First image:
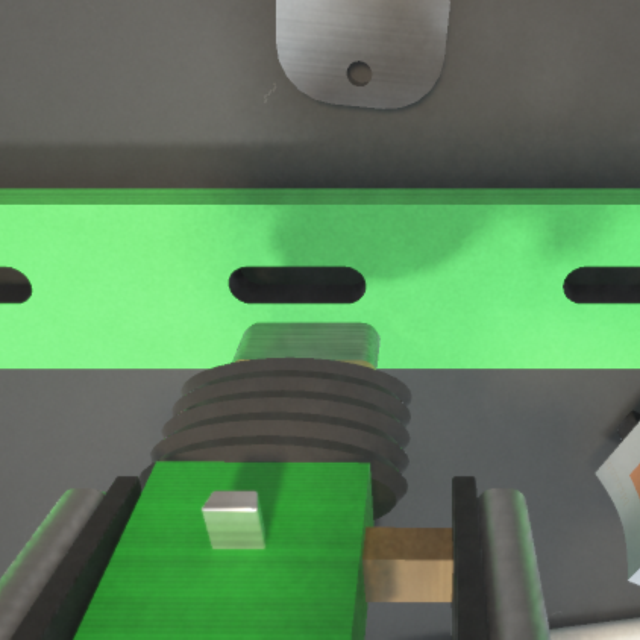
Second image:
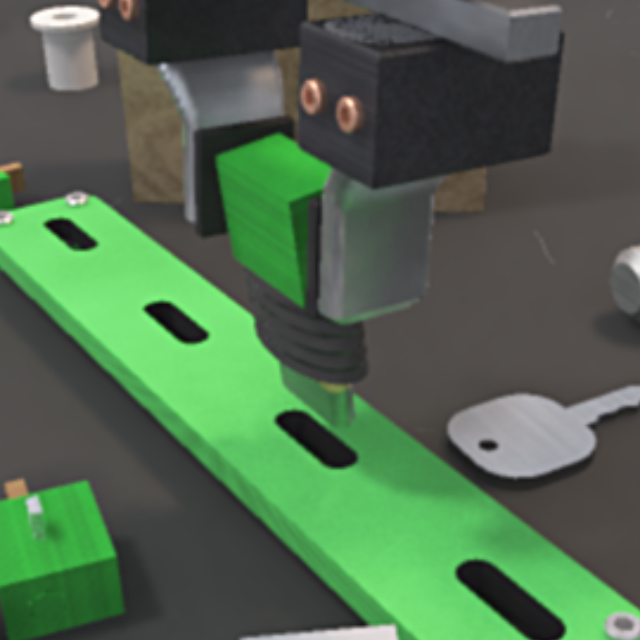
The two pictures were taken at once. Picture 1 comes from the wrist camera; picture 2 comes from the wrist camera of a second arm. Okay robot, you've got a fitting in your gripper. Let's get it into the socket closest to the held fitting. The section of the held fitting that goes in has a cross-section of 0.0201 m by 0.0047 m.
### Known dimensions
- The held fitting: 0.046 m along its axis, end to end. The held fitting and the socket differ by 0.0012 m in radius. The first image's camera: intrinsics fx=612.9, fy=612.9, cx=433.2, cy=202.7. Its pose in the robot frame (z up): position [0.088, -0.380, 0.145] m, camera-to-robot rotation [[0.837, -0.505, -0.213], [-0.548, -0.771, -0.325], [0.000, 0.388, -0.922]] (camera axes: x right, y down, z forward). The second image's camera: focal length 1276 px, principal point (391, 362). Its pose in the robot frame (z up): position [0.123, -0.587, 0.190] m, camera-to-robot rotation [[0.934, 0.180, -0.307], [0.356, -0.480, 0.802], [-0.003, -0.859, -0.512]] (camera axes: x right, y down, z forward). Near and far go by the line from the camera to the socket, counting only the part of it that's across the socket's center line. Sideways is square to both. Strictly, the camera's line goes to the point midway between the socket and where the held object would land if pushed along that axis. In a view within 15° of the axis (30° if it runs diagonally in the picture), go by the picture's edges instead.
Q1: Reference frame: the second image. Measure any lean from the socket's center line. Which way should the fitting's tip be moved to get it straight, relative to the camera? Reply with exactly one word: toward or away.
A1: toward
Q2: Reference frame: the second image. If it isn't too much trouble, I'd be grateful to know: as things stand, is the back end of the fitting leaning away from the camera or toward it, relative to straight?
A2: Toward
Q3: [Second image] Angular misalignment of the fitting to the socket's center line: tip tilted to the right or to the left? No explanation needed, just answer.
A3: right
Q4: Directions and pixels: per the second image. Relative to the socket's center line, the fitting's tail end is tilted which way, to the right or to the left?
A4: left
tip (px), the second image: (318, 401)
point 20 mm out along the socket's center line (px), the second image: (311, 343)
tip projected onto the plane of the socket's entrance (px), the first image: (324, 295)
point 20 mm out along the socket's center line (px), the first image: (266, 362)
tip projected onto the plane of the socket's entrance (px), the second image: (320, 452)
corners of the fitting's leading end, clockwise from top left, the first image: (247, 321), (375, 322), (376, 346), (251, 345)
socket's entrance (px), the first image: (297, 285)
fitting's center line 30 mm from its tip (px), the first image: (263, 525)
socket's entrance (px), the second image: (315, 438)
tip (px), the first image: (312, 334)
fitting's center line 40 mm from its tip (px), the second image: (288, 198)
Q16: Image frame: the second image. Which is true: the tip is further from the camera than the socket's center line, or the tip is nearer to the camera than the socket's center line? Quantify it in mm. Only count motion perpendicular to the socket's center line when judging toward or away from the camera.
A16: nearer, 5 mm
